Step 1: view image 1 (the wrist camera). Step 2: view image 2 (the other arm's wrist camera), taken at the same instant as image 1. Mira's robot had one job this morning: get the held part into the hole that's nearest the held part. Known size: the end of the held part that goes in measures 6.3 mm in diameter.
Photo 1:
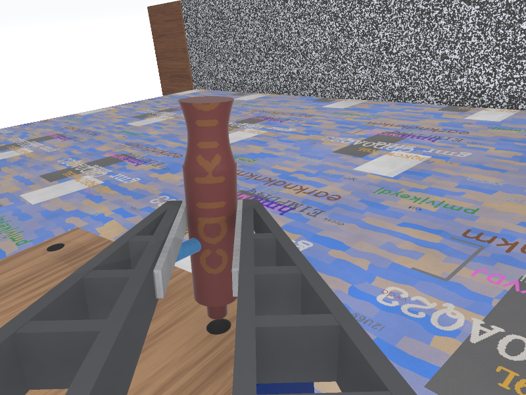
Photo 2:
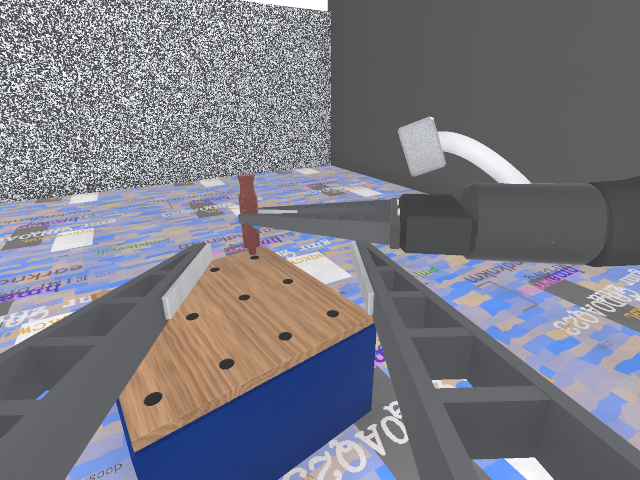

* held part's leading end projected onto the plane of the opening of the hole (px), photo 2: (253, 257)
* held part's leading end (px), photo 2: (252, 253)
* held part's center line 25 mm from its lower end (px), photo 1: (213, 240)
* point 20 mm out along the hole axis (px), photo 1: (209, 270)
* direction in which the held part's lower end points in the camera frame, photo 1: [0.01, 0.94, 0.34]
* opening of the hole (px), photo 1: (218, 326)
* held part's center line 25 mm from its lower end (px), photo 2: (250, 225)
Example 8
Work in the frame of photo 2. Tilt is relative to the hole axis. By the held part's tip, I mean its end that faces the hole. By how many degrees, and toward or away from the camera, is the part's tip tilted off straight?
5 degrees, toward the camera.
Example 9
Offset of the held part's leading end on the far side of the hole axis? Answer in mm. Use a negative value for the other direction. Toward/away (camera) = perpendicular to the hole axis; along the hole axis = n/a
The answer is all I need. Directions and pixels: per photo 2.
0.6
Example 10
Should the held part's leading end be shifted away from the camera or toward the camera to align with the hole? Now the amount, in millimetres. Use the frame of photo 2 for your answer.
0.6 mm toward
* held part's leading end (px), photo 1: (217, 313)
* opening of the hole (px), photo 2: (254, 257)
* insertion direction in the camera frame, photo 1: [0.09, 0.93, 0.37]
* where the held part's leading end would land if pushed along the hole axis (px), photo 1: (218, 323)
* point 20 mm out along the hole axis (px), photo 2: (252, 235)
